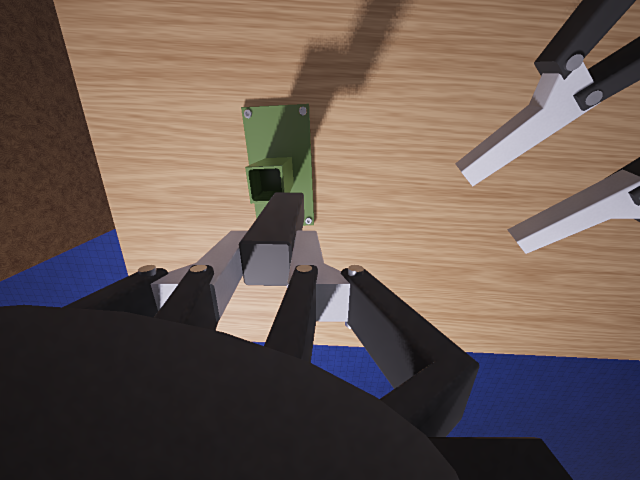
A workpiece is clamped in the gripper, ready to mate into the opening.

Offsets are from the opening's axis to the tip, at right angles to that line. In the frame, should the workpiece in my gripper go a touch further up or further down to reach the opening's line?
up
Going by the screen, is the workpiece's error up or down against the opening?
The error is down on the screen.
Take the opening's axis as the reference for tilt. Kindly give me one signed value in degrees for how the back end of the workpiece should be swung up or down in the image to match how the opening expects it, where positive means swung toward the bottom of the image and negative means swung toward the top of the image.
-1.6°
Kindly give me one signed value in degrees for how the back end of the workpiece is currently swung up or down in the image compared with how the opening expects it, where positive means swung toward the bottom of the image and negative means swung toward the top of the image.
+1.6°
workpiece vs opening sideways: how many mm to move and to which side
16 mm, left
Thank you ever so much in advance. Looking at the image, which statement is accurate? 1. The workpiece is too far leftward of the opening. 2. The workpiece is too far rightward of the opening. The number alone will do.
2
